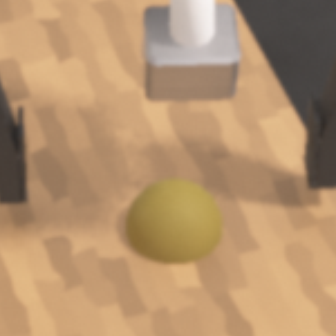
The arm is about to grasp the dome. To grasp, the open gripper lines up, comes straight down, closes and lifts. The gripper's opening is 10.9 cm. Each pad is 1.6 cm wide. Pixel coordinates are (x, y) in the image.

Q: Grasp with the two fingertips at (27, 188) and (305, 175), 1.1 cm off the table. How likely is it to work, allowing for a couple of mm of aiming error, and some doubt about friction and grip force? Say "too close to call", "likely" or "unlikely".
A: unlikely
